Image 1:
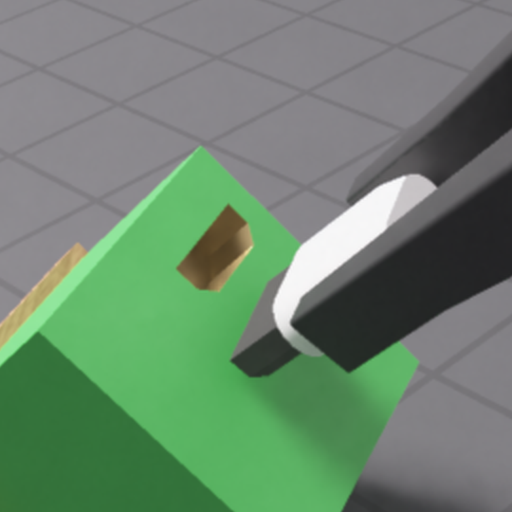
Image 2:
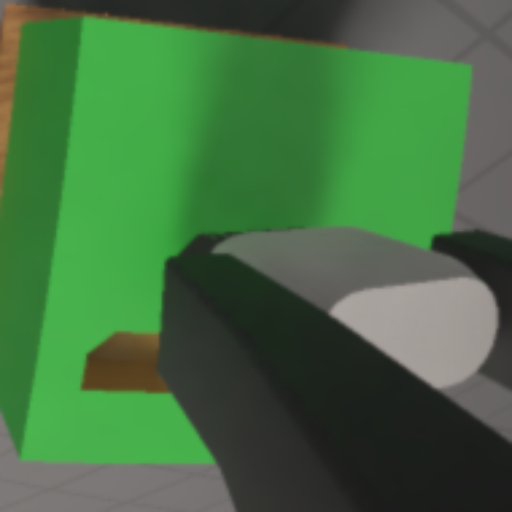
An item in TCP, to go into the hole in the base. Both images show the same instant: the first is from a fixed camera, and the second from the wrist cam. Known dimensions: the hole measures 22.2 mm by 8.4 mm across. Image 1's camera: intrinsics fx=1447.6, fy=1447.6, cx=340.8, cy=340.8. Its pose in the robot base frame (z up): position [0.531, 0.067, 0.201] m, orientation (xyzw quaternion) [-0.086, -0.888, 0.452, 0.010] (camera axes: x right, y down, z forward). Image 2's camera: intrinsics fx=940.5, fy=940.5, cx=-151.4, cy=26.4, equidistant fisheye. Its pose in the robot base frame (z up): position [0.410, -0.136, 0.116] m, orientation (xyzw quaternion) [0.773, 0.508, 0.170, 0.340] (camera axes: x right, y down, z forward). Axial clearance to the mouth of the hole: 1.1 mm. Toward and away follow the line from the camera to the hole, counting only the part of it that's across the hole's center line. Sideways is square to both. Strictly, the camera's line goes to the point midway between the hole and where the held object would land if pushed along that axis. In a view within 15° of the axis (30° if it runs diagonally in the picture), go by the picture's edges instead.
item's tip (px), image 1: [264, 334]
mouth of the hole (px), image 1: [219, 251]
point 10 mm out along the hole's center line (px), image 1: [252, 223]
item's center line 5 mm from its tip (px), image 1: [282, 321]
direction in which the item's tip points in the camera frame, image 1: [-0.65, 0.44, 0.63]
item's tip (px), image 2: [248, 259]
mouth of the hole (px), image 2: [165, 363]
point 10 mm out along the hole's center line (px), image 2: [190, 390]
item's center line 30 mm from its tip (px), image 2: [361, 315]
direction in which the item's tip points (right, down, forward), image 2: [0.01, 0.04, 1.00]
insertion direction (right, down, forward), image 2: [0.00, 0.01, 1.00]
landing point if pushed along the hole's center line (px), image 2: [245, 257]
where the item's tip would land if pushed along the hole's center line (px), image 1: [260, 337]
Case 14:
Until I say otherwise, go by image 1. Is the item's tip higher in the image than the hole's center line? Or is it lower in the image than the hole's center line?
lower
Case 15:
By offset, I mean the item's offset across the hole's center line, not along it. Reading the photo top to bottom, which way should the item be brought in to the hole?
Toward the top
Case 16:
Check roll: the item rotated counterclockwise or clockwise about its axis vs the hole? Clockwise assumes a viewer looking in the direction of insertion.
counterclockwise
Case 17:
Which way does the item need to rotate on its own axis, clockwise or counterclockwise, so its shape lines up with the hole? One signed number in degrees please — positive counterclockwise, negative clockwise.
-6
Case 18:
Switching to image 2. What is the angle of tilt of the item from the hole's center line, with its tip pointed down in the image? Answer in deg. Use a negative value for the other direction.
1
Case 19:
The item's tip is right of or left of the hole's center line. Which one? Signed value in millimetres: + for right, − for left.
10.4
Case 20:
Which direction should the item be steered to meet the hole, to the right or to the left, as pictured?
It should be steered to the left.
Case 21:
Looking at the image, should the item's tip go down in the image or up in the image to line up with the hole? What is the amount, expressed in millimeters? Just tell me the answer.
down, 13.8 mm
